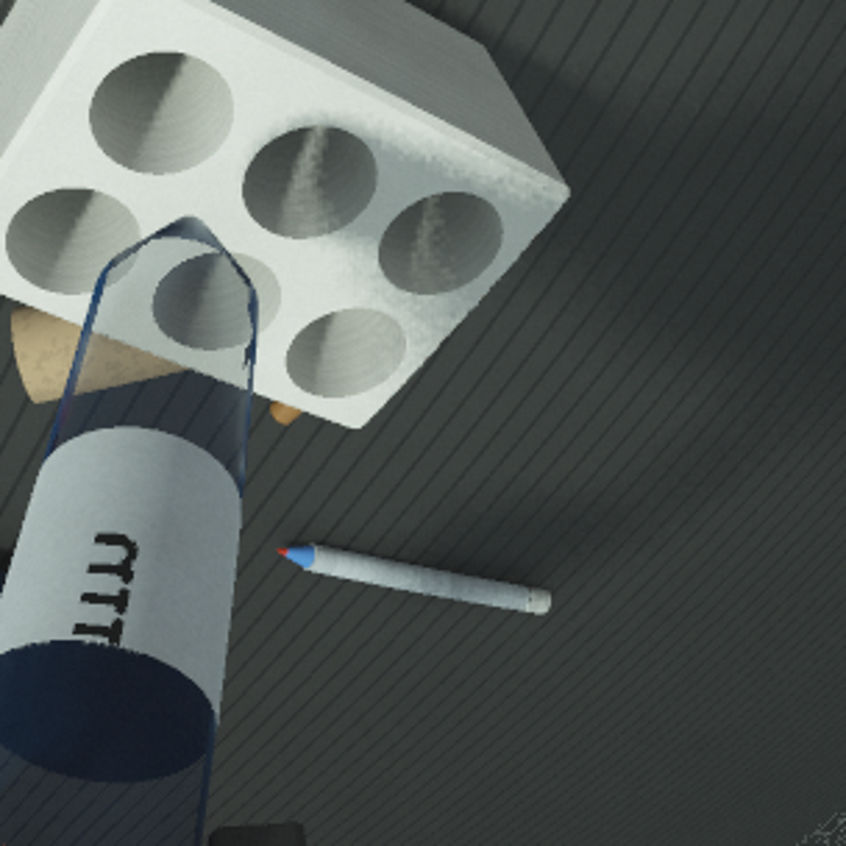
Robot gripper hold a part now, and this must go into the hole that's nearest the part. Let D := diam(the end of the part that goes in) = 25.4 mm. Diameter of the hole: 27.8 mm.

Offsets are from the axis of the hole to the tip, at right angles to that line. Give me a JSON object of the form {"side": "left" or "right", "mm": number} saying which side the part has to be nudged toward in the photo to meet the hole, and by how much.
{"side": "left", "mm": 1.7}
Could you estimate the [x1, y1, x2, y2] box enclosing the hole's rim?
[89, 51, 234, 174]
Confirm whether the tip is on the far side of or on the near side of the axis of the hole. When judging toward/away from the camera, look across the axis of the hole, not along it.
Far side
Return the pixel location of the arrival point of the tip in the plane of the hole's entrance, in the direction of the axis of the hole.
(172, 120)
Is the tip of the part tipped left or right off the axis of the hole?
Right
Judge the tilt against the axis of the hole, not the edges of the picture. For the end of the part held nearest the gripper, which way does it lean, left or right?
left
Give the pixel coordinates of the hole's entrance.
(162, 114)
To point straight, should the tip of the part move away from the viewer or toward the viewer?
toward
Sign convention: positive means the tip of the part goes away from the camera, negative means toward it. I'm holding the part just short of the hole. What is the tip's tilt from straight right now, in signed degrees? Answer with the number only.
8
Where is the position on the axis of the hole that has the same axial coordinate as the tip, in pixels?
(178, 226)
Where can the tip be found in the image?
(189, 231)
